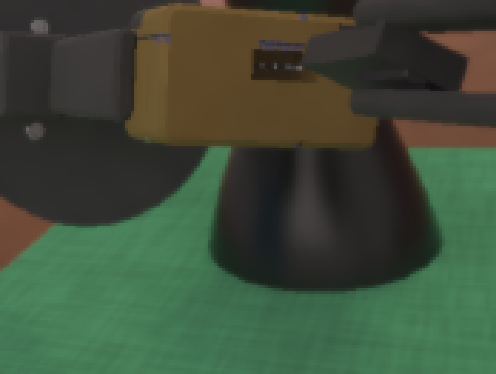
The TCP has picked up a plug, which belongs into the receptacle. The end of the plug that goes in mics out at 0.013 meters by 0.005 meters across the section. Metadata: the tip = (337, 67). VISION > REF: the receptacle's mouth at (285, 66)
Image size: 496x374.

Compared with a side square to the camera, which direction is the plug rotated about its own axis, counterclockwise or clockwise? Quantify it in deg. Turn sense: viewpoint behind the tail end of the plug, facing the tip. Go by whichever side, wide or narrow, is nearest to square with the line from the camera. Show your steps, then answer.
Across its tip, its midline runs from (332, 81) to (342, 52)
Square to the camera, that would run from (339, 82) to (335, 51)
So it's rolled about 29° clockwise
Final answer: clockwise, 29°

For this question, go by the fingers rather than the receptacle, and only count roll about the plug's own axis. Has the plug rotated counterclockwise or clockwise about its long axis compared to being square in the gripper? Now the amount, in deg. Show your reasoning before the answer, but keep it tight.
Across its tip, its midline runs from (332, 81) to (342, 52)
Square in the fingers, that would run from (337, 82) to (337, 51)
So it's rolled about 20° clockwise
Final answer: clockwise, 20°

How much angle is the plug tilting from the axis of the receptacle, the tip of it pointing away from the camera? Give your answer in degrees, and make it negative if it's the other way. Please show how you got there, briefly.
If it were straight, the plug would be seen about 34° from end-on
It's seen about 33° from end-on
Its tail end leans 34 - 33 = 1° closer to the camera, so its tip points farther from the camera
Final answer: 1

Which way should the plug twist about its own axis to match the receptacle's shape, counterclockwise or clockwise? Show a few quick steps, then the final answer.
Across its tip, its midline runs from (332, 81) to (342, 52)
Matched to the receptacle, that would run from (337, 82) to (337, 51)
So it's rolled about 20° clockwise
Final answer: counterclockwise

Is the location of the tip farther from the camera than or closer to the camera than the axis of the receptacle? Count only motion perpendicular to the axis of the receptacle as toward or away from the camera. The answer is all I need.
farther

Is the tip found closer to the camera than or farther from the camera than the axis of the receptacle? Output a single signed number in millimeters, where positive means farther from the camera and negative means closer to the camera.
2.6

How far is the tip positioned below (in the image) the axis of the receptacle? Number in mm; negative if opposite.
0.5

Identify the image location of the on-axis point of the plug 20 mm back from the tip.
(417, 57)

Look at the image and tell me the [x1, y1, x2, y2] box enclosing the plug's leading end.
[298, 36, 374, 96]

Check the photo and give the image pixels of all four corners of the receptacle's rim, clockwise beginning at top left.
(252, 48), (319, 53), (318, 83), (251, 79)

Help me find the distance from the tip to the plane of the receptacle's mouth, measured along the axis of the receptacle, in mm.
11.5 mm

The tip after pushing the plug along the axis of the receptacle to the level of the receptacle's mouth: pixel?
(298, 68)
